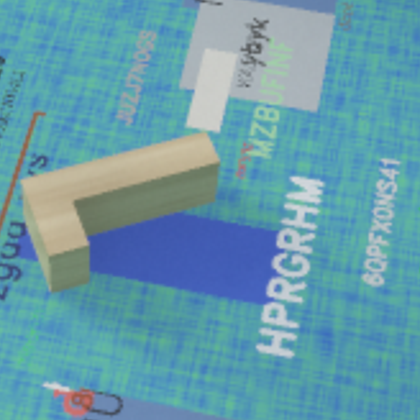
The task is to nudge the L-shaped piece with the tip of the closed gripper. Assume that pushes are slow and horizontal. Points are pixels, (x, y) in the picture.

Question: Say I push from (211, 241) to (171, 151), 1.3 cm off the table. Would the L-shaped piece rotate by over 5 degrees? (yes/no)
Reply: yes
